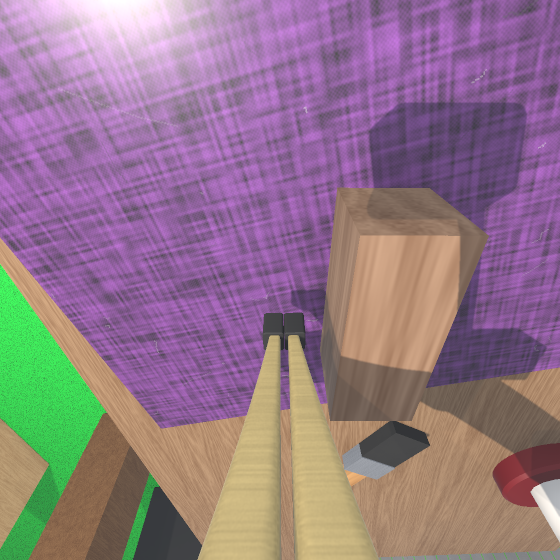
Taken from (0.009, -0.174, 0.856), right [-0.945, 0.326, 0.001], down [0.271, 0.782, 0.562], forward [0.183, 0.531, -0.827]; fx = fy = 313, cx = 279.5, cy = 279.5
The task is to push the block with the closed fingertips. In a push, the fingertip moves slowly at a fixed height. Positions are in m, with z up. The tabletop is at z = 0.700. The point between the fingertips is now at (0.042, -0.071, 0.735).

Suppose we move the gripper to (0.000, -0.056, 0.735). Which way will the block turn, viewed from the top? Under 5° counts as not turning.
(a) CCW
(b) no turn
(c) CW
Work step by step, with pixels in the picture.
The push goes from (283, 321) to (369, 320).
In the picture, it goes mostly right.
The center of mass is at (376, 311). Projected to the push's height, it's at (380, 321).
The push's line passes through the center of mass.
Pushing right, through the center of mass, slides it with almost no turn.
Answer: b

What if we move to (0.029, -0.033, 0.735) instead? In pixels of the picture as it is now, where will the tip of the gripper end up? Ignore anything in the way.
(326, 361)
